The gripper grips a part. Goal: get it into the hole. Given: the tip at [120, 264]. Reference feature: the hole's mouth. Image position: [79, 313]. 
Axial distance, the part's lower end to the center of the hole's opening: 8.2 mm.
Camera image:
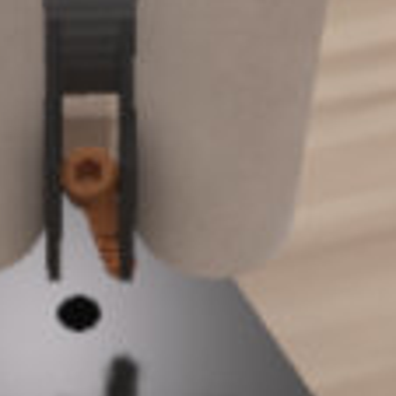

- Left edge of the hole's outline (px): [56, 313]
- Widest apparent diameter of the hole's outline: 46 px
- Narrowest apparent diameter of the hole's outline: 38 px
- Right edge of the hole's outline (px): [101, 313]
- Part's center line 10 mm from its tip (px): [104, 218]
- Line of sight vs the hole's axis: 34°
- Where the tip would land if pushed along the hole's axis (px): [119, 316]
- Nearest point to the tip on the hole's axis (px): [78, 261]
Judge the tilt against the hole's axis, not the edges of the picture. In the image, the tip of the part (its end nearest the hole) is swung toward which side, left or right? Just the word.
right
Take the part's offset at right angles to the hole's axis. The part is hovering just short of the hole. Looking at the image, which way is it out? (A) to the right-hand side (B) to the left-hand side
A
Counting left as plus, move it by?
3.8 mm
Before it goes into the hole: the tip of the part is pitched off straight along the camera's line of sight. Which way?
Away from the lens
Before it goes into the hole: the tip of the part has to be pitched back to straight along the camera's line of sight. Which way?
Toward the lens
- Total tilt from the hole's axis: 15°
